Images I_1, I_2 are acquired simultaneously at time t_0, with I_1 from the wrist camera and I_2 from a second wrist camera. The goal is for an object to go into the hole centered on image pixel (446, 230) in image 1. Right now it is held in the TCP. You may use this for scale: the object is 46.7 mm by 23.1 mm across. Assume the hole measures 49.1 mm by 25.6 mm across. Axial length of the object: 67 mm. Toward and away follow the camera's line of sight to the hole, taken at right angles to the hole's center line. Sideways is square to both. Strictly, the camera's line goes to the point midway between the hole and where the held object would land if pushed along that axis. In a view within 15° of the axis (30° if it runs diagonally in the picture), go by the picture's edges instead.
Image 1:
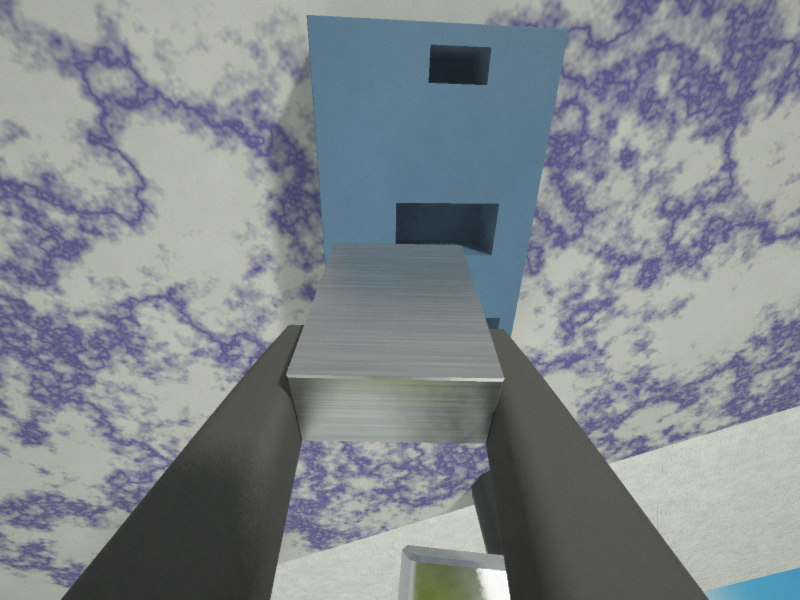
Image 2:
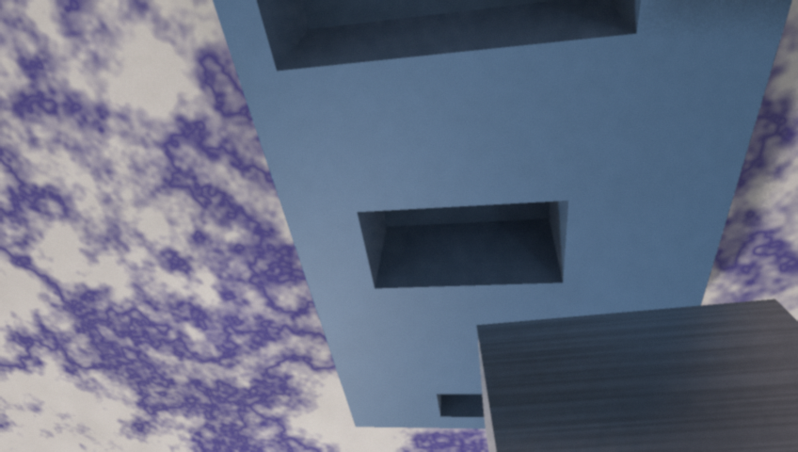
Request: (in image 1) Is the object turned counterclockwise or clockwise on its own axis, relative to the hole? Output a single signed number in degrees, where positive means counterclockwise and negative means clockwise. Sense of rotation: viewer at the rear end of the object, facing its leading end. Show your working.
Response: Across its leading end, its midline runs from (338, 269) to (456, 272)
Matched to the hole, that would run from (338, 269) to (456, 272)
So it's rolled about 0°
Final answer: 0
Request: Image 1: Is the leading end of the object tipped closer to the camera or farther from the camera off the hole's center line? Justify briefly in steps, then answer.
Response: Leading end at (397, 271)
50 mm back along its center line: (395, 361)
If it were straight, that would be at (413, 338)
The difference has a component of 14.4 px farther from the camera
At about 3.22 px/mm, that's 14.4 / 3.22 = 4.5 mm
Its rear end leans asin(4.5 / 50) = 5° that way, so its leading end points closer to the camera
Final answer: Closer
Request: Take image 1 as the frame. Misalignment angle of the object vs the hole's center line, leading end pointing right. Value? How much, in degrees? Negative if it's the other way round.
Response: +9
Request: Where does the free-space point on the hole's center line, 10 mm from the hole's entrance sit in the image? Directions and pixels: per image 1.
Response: (450, 235)
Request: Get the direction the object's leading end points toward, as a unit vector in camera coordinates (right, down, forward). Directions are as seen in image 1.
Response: [0.01, -0.58, 0.82]
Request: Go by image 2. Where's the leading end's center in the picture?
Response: (616, 364)
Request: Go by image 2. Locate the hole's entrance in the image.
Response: (462, 248)
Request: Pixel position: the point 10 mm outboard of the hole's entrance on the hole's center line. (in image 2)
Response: (462, 276)
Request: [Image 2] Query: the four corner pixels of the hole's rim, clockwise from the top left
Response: (357, 212), (568, 200), (562, 282), (374, 288)
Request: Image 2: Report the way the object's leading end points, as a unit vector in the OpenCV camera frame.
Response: [0.03, -0.47, 0.88]
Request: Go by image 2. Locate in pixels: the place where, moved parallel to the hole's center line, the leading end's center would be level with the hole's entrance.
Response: (577, 224)
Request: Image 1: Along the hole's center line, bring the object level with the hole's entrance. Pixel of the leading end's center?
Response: (390, 242)
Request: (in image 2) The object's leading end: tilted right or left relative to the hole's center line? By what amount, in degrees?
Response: 6° left
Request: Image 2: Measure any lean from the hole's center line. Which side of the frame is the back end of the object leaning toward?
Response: Right
